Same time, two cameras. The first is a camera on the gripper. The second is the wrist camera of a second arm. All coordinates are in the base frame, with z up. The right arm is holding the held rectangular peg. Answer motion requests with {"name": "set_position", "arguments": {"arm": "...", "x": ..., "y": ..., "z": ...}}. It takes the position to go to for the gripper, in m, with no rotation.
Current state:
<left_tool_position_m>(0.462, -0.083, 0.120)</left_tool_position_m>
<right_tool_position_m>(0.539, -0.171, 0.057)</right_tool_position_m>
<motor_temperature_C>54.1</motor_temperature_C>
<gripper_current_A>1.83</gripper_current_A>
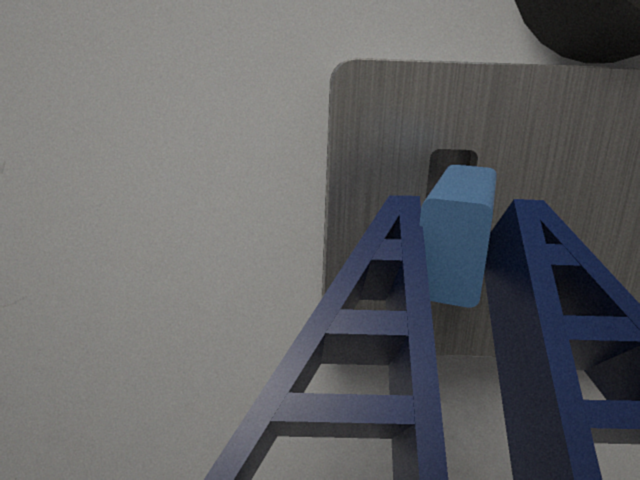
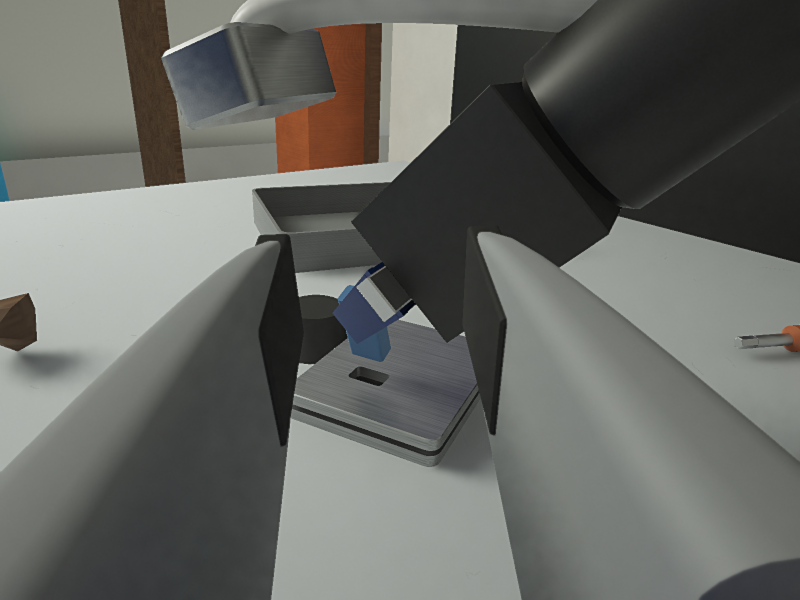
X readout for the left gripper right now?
0.462 m
